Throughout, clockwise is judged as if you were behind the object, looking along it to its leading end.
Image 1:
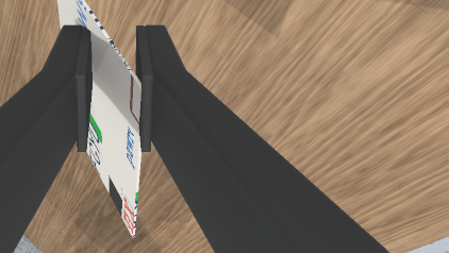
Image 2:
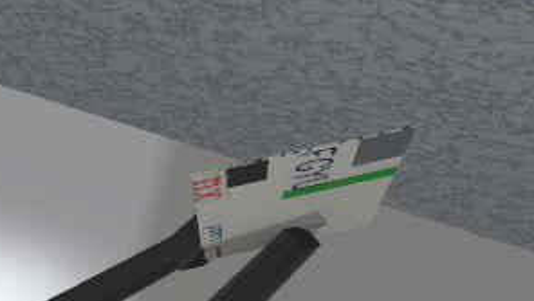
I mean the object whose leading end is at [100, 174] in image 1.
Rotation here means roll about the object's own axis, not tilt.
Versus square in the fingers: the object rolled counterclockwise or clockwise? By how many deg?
27 deg counterclockwise
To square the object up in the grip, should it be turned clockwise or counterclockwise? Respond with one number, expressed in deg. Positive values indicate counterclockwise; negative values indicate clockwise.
-27
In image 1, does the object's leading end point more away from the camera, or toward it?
Away
